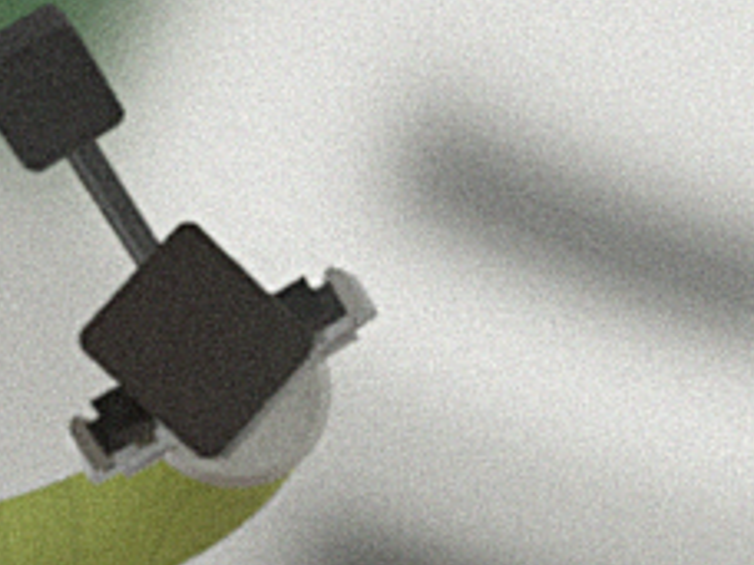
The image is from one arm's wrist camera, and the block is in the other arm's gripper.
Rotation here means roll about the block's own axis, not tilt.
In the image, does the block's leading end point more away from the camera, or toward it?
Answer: Toward
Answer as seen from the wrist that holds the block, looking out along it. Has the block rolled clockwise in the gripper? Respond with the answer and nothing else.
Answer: Yes
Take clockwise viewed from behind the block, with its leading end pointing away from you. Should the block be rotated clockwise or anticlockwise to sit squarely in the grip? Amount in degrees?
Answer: 15° anticlockwise
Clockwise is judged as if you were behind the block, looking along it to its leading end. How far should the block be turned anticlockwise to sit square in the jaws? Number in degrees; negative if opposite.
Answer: 15
